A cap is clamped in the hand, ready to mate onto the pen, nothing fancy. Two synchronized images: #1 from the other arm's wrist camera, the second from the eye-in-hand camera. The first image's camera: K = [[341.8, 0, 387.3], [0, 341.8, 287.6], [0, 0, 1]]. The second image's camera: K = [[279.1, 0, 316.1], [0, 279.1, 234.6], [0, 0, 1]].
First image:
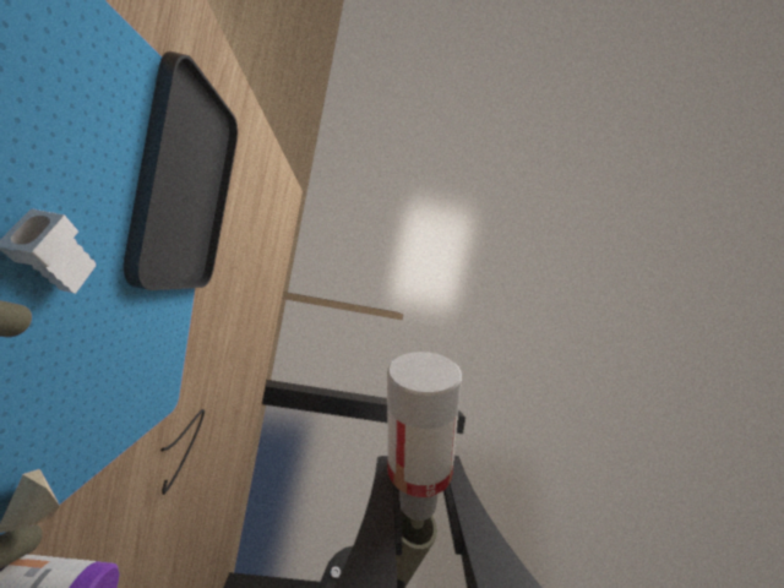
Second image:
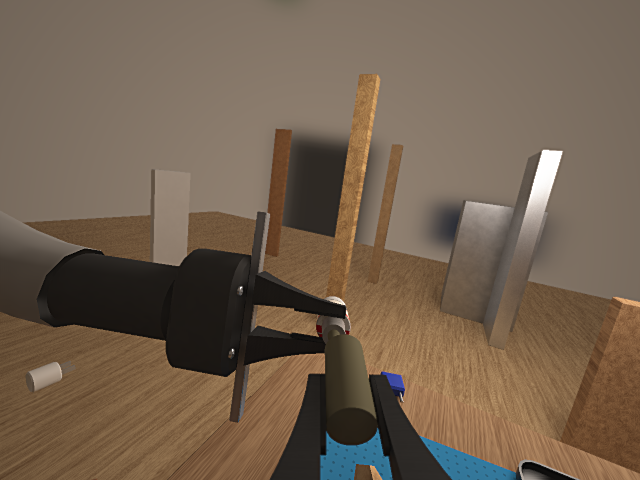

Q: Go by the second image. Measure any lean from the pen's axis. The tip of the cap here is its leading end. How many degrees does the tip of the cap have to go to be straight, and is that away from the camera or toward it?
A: 19°, away from the camera

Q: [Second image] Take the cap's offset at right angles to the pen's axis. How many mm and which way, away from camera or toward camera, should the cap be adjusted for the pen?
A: 1.5 mm toward the camera.

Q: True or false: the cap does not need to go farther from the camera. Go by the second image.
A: True

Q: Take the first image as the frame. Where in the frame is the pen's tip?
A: (417, 522)

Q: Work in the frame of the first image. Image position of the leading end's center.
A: (414, 522)

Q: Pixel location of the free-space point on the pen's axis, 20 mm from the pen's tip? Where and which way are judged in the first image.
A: (415, 561)

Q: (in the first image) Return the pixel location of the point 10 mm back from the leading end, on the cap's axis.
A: (404, 538)

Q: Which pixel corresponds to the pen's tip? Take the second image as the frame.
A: (334, 342)

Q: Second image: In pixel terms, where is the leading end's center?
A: (343, 349)

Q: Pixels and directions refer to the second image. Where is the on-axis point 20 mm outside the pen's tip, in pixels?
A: (335, 360)

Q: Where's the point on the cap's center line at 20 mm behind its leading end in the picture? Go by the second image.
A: (347, 383)

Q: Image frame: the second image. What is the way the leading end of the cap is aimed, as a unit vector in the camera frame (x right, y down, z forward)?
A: [0.02, -0.31, 0.95]

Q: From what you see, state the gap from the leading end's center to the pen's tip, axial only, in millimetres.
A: 5.7 mm

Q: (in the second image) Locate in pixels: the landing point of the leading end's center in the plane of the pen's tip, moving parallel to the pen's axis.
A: (342, 345)

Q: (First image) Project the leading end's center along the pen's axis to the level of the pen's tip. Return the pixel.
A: (414, 511)
